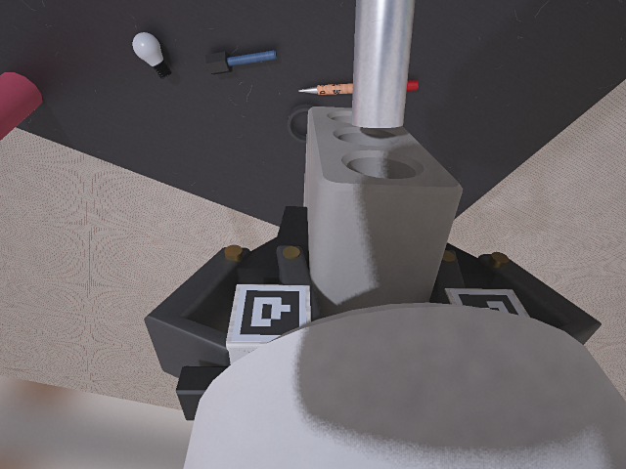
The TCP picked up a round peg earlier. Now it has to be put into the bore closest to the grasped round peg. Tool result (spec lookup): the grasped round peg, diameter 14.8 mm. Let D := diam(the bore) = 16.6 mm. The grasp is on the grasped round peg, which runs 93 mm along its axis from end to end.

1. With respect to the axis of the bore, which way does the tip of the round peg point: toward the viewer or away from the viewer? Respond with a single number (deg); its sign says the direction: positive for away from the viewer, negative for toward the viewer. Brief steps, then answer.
If it were straight, the round peg would be seen about 77° from end-on
It's seen about 82° from end-on
Its back end leans 82 - 77 = 5° away from the viewer, so its tip points toward the viewer
So: -5
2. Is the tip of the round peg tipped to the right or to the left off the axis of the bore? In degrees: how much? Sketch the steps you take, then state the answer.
Tip at (377, 124)
20 mm back along its center line: (382, 46)
If it were straight, that would be at (388, 46)
The difference has a component of 6.4 px to the left
At about 3.83 px/mm, that's 6.4 / 3.83 = 1.7 mm
Its back end leans asin(1.7 / 20) = 5° that way, so its tip points to the right
So: right, 5°
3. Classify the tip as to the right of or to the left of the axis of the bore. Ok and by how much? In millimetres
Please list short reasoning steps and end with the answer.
Tip at (377, 124), bore at (365, 135)
Gap along the axis ≈ 3.6 mm
Pushed straight in, it lands at (375, 136)
Its miss has a component of 9.6 px to the right
Scale that way ≈ 3.41 px/mm
Offset = 9.6 / 3.41 = 2.8 mm
So: right, 2.8 mm
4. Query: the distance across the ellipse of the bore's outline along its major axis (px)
56 px
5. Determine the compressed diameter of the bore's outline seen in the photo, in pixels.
15 px
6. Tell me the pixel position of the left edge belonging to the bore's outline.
(337, 132)
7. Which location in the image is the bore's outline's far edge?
(366, 128)
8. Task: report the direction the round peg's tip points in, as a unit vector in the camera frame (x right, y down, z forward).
[0.01, 0.90, 0.43]
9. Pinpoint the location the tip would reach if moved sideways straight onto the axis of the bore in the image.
(367, 123)
